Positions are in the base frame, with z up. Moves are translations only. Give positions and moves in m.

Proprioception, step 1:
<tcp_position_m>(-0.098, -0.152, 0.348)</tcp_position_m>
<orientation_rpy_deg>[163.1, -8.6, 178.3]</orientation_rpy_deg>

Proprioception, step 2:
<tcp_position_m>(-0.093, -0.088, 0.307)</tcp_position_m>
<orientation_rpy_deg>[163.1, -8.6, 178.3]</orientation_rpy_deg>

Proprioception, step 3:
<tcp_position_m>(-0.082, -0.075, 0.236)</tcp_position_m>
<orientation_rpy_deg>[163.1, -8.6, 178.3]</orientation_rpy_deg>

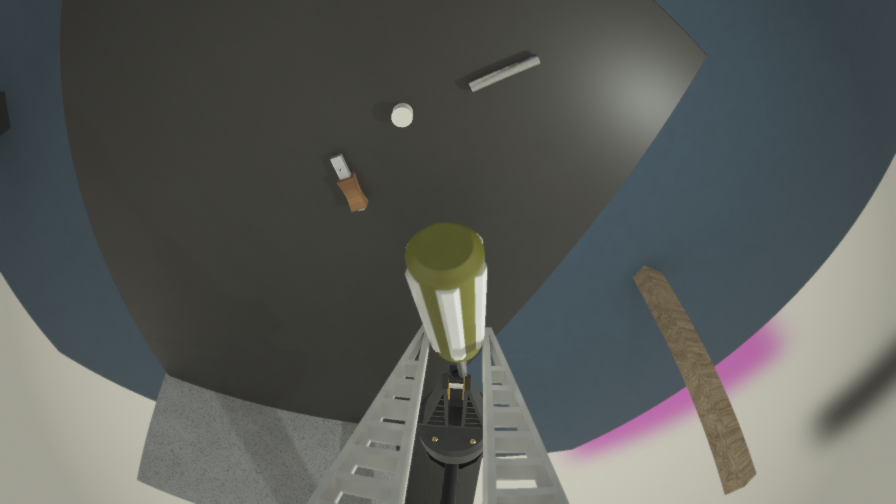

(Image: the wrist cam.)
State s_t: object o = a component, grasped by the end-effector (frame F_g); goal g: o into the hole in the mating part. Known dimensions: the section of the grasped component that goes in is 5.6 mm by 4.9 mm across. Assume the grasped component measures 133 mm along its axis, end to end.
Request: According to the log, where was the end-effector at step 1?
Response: (-0.098, -0.152, 0.348)
